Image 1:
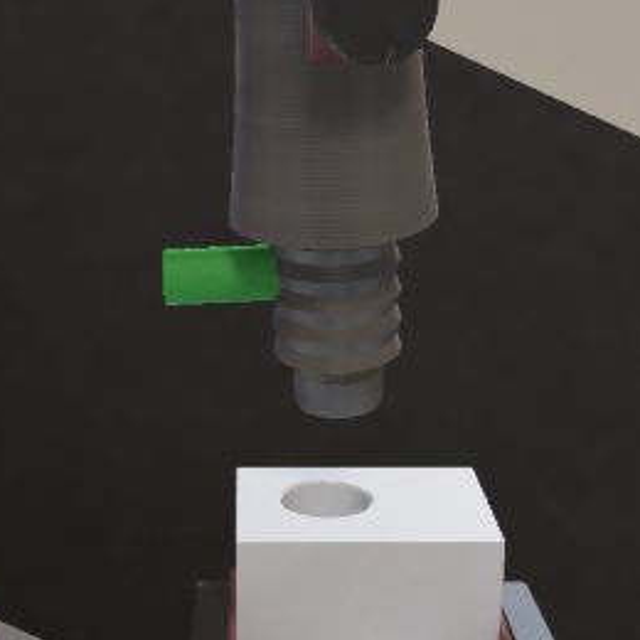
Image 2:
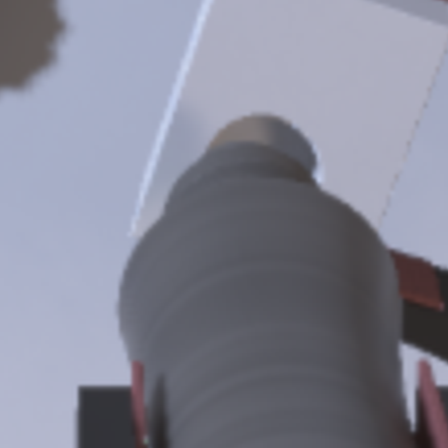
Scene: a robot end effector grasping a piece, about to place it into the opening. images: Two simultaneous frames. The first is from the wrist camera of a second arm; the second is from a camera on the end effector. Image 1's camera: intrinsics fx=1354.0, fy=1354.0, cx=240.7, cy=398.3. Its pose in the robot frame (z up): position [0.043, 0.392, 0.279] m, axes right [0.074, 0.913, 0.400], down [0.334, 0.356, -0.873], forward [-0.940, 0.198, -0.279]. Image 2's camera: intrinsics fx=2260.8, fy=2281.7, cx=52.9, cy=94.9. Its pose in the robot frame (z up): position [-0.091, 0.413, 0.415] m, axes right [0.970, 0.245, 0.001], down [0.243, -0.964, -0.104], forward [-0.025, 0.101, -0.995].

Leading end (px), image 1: (339,399)
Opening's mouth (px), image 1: (325,498)
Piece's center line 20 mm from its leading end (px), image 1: (332,201)
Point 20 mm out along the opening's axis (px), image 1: (329,300)
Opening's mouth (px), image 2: (262,171)
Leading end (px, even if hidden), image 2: (240,190)
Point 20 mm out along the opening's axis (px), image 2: (253,262)
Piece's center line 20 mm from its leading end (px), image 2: (259,315)
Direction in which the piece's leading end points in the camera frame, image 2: [0.01, -0.38, 0.93]
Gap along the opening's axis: 9.6 mm
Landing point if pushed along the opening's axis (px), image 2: (245,150)
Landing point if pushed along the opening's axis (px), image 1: (336,491)

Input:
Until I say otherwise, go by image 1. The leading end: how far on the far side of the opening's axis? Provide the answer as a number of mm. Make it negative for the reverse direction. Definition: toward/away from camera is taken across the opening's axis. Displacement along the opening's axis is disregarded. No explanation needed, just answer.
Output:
1.9

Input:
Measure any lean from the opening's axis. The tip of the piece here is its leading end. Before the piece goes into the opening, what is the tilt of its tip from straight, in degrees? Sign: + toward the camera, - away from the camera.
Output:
-8°

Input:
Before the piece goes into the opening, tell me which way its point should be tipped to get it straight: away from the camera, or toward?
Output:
Toward

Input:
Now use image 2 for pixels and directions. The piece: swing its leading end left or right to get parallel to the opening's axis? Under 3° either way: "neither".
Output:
Right

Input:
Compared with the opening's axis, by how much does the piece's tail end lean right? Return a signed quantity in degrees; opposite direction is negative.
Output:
6

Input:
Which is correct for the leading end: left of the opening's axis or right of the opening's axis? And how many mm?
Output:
1.5 mm left

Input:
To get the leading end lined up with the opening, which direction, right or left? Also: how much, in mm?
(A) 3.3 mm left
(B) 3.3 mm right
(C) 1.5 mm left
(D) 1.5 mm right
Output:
D
